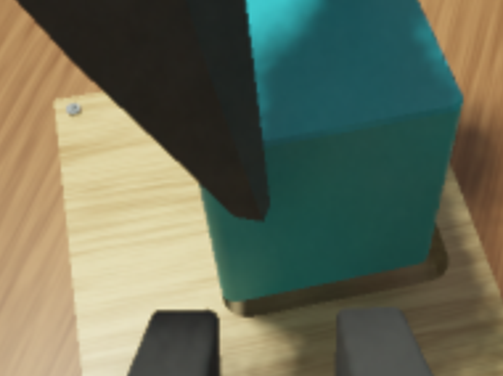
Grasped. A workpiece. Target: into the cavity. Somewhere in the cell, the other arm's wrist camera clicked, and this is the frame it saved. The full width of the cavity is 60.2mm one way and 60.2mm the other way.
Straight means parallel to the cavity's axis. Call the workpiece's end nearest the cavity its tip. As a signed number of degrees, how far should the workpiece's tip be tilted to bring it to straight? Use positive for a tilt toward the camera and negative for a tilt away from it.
-3°
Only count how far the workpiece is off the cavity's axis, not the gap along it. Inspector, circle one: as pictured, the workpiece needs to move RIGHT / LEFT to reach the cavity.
Right
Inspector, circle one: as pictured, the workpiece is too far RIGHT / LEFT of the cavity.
Left
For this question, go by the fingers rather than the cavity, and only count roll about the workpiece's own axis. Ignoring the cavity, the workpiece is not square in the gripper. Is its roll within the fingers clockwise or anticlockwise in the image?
Anticlockwise
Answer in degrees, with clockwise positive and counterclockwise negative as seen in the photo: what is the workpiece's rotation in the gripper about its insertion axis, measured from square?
-31°
